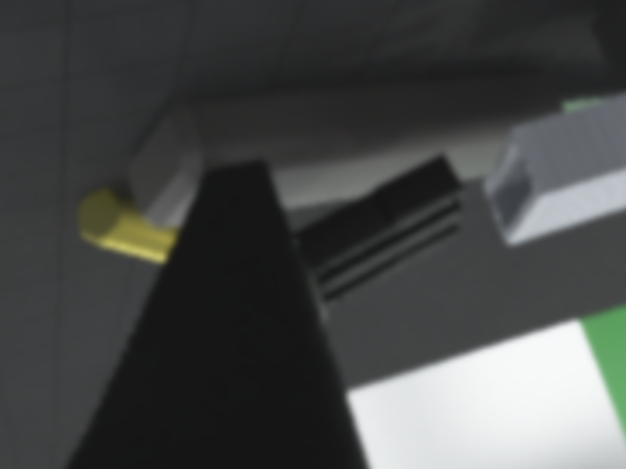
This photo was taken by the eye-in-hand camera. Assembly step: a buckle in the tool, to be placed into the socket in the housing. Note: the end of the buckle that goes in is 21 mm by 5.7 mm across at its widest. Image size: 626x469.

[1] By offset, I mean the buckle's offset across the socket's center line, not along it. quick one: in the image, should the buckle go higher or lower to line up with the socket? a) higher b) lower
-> b

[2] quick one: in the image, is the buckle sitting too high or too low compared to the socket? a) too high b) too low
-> a

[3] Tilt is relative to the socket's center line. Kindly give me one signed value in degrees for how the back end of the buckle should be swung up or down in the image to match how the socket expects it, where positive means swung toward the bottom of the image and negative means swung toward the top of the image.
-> -11°
